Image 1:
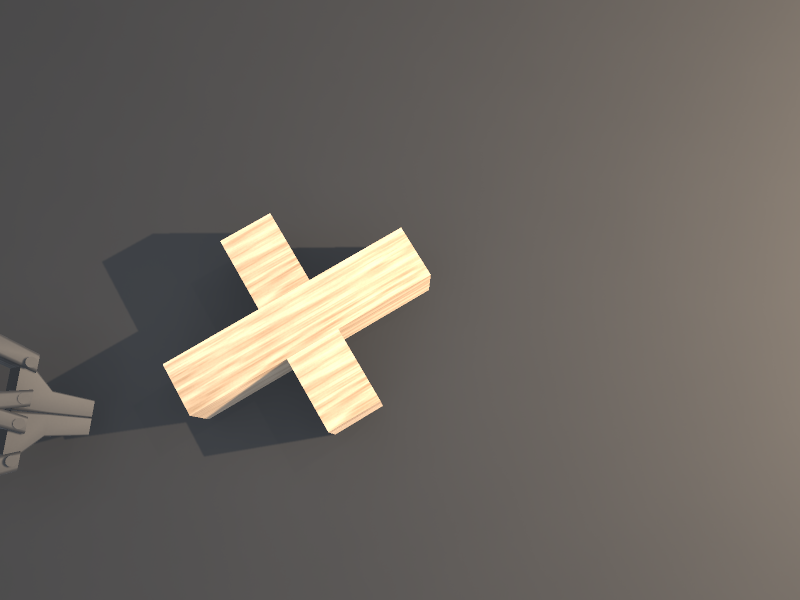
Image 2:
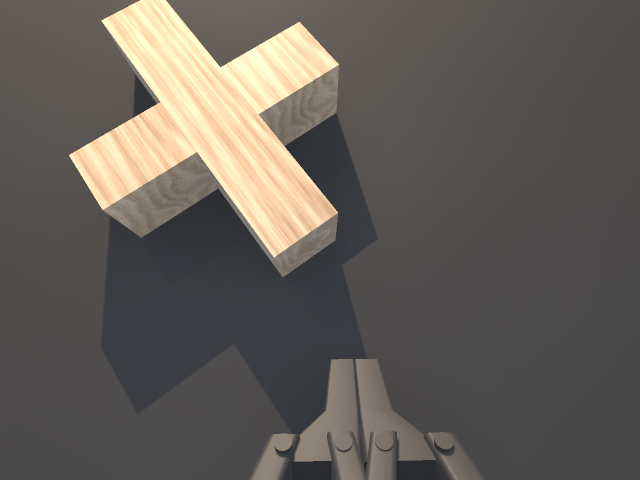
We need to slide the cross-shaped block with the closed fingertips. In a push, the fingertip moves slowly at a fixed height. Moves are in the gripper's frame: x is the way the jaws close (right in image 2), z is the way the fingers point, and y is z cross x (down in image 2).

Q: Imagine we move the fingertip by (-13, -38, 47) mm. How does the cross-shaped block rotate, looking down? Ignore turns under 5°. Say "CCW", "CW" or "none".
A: CCW

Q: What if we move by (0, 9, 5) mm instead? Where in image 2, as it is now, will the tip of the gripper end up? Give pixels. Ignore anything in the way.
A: (351, 386)

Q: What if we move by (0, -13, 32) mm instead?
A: (348, 288)
